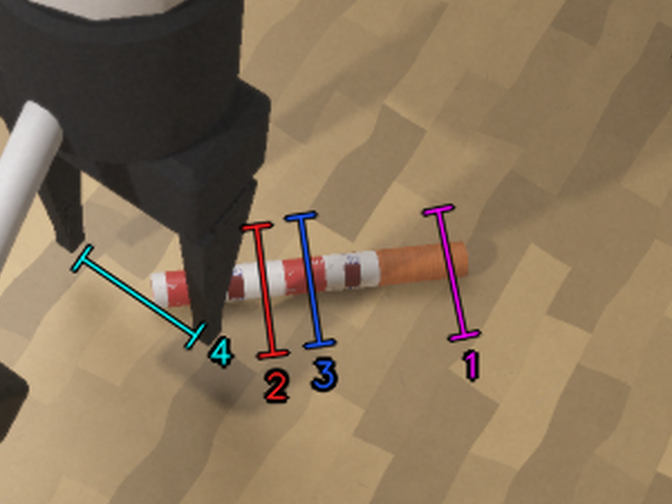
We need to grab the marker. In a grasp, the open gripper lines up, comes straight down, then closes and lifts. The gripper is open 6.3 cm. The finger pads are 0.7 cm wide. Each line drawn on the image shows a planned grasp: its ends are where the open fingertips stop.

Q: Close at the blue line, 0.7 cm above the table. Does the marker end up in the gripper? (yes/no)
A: yes
